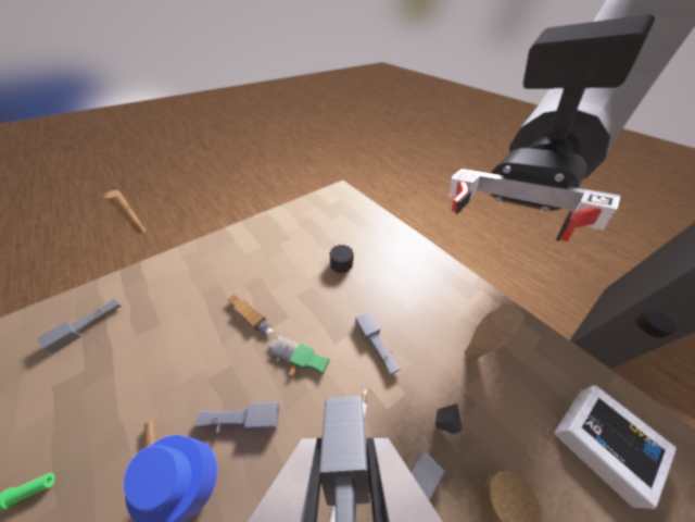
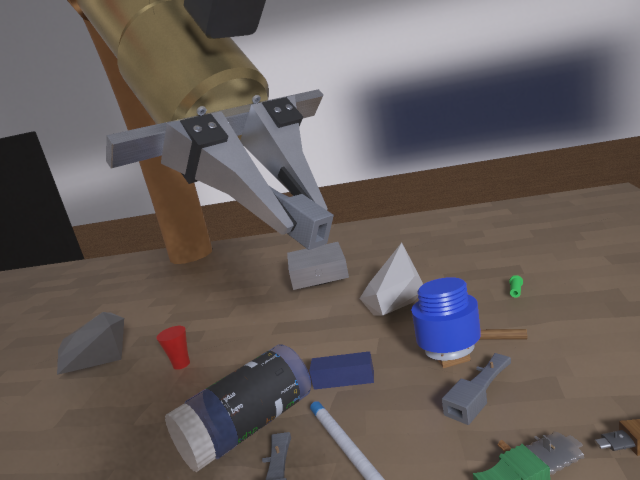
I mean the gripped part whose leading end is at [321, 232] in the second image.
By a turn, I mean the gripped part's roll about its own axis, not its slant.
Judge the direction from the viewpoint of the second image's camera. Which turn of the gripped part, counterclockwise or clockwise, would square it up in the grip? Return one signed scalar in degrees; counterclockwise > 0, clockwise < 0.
6
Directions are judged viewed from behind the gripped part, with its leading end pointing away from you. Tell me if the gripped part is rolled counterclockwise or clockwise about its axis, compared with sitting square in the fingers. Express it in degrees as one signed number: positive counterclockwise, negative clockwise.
6
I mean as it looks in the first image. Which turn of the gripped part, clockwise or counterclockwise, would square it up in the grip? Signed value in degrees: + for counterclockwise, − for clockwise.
-6
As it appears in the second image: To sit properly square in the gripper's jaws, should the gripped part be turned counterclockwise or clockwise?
Counterclockwise
